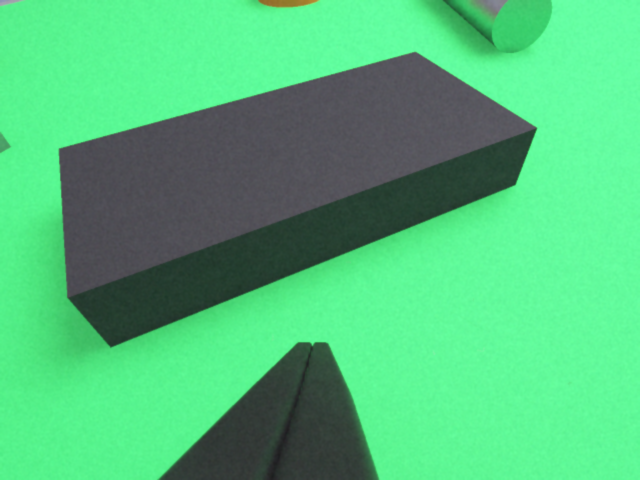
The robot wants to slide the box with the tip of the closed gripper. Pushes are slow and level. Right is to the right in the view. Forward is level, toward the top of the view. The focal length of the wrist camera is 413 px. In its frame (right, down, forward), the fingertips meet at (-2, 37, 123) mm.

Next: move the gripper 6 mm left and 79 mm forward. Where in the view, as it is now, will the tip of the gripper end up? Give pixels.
(300, 191)

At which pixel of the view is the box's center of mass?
(296, 167)

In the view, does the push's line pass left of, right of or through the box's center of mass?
Through it

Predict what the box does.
It slides along with almost no turn.

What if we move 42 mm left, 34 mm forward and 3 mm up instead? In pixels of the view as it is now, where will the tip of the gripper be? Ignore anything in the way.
(194, 272)

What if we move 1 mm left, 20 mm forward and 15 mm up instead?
(305, 278)
